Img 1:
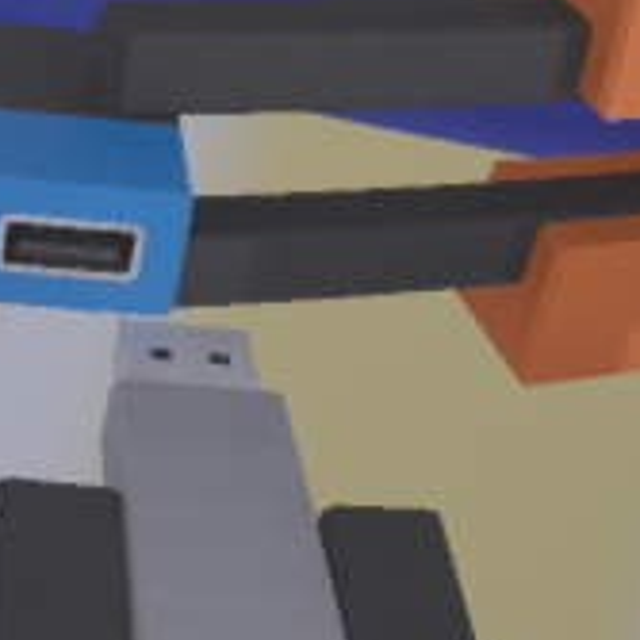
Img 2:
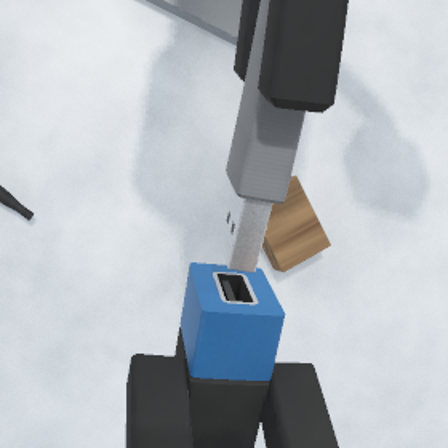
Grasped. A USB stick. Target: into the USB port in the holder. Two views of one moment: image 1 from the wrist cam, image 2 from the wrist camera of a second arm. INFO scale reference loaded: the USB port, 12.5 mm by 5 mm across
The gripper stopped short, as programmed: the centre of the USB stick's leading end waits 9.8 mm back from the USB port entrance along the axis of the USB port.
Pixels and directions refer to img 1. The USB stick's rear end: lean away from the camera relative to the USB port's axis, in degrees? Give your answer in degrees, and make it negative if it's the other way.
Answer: -3.9
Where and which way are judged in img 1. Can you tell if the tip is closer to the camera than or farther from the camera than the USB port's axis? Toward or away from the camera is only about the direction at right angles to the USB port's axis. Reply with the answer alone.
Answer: farther
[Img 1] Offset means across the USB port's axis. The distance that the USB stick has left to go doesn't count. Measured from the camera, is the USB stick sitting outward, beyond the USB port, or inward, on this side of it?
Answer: Outward
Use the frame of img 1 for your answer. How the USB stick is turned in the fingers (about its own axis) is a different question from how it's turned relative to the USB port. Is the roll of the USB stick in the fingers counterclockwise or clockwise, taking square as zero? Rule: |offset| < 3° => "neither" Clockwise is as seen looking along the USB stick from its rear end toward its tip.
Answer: neither
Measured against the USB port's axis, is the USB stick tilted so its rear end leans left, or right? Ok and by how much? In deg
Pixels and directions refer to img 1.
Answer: right, 1.2°
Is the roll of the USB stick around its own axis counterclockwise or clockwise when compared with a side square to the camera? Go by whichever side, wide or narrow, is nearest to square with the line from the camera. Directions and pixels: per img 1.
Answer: clockwise
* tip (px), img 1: [179, 343]
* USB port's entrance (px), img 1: [68, 247]
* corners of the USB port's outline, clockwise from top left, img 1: [6, 220], [137, 231], [129, 274], [0, 263]
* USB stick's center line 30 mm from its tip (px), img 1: [213, 550]
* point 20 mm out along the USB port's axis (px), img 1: [72, 376]
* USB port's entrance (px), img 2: [234, 287]
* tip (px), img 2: [236, 257]
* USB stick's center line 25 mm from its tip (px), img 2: [270, 108]
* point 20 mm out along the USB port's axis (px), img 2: [252, 182]
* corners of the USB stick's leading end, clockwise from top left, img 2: [218, 242], [244, 246], [255, 274], [227, 269]
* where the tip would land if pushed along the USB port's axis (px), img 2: [226, 311]
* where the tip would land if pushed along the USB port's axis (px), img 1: [172, 282]
